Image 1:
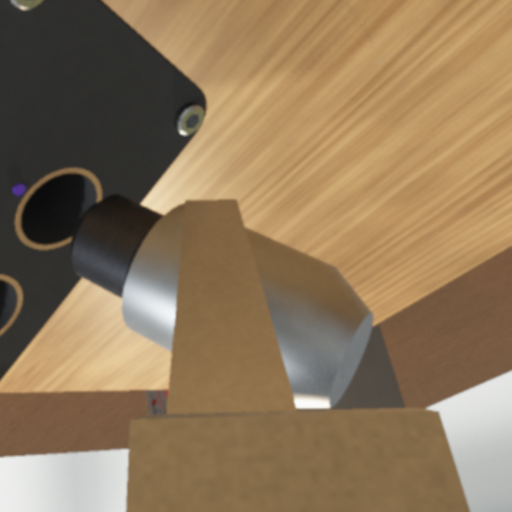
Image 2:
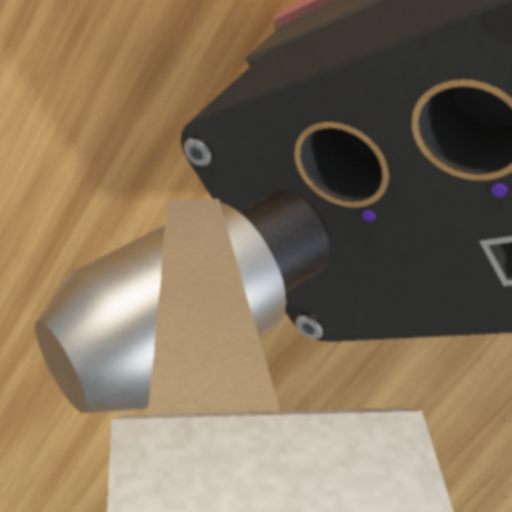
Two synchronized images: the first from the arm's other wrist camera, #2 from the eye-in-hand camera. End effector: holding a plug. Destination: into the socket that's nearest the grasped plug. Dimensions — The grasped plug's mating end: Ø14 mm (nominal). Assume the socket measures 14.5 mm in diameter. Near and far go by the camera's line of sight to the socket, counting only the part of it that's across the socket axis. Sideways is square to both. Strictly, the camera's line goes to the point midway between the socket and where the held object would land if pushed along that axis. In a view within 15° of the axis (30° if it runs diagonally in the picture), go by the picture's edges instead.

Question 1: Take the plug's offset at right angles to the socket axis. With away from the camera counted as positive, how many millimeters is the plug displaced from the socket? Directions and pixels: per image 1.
-3.8 mm
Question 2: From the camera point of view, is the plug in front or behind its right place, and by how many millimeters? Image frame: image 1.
In front, 3.8 mm
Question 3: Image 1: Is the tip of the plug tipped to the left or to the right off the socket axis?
Left
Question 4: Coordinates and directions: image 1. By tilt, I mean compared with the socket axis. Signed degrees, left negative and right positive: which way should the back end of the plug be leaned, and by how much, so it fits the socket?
-18°
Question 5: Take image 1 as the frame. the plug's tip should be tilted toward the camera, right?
no
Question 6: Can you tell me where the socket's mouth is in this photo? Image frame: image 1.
[59, 209]
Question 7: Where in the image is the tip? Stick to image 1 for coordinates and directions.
[91, 231]
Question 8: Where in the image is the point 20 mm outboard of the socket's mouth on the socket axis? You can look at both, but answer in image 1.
[122, 279]
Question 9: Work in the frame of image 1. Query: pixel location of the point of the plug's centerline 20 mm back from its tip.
[198, 284]
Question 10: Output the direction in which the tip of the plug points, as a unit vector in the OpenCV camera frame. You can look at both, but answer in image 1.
[-0.83, -0.35, 0.43]
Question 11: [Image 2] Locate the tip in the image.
[306, 226]
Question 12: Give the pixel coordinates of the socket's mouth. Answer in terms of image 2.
[340, 165]
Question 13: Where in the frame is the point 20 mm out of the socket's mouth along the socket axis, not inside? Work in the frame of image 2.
[283, 238]
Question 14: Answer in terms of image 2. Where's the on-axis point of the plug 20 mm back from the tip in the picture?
[205, 283]
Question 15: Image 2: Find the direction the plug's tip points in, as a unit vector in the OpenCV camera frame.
[0.80, -0.38, 0.46]
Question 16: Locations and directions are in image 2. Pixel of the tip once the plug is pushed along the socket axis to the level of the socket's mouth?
[337, 184]
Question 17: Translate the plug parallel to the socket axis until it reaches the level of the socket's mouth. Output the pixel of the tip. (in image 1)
[55, 191]
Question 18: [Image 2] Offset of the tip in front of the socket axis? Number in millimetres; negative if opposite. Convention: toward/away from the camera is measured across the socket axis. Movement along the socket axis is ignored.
-3.7
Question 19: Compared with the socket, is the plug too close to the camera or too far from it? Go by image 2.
Too far
